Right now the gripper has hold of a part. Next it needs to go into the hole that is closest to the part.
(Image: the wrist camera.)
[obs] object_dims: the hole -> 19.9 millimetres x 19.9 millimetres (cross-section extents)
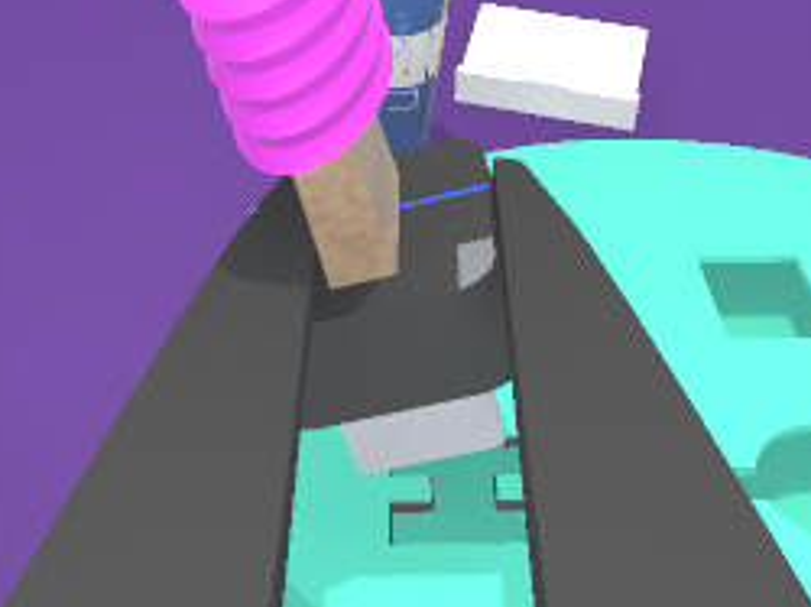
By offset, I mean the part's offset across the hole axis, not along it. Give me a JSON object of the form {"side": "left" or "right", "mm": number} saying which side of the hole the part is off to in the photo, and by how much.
{"side": "left", "mm": 4.5}
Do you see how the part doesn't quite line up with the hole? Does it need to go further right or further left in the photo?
It needs to go further right.
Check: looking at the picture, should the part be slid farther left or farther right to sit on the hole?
Farther right
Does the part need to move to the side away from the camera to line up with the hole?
Yes
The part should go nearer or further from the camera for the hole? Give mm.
Further, 1.4 mm.
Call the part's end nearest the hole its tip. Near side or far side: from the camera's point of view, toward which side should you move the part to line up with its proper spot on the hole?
Far side
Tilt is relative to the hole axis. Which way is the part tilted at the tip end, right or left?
Right
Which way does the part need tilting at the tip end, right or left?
Left
